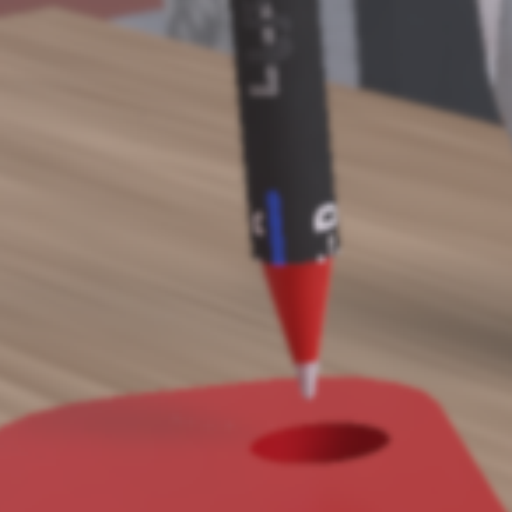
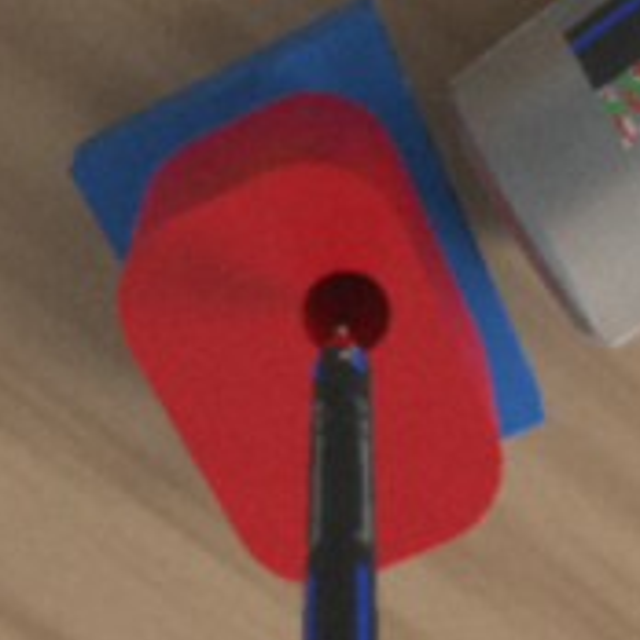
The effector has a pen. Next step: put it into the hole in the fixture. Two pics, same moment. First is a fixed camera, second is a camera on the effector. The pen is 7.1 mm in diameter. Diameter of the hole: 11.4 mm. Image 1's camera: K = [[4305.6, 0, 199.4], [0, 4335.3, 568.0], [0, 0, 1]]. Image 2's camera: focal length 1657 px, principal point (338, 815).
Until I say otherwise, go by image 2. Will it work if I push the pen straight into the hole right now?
Yes. It's lined up and straight, so guide it straight in.
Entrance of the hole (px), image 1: (319, 443)
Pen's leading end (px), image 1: (308, 396)
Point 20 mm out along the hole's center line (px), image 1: (302, 200)
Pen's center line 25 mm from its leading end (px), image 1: (281, 91)
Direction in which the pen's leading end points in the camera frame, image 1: [0.09, 0.94, 0.34]
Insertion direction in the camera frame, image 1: [0.08, 0.94, 0.32]
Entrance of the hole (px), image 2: (345, 314)
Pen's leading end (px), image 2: (341, 330)
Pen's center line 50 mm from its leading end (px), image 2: (340, 532)
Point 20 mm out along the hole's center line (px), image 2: (346, 378)
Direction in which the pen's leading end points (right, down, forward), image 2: [0.00, -0.64, 0.77]
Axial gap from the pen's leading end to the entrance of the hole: 4.0 mm
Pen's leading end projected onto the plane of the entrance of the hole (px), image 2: (341, 318)
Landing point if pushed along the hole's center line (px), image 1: (311, 444)

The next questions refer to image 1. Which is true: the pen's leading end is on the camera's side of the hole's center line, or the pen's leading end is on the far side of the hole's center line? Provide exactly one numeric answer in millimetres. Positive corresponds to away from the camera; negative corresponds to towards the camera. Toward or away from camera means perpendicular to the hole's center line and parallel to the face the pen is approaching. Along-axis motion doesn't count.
-0.3

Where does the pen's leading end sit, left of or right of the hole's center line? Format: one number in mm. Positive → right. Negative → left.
-0.7

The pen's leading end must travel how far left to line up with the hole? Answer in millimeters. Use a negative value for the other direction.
-0.7
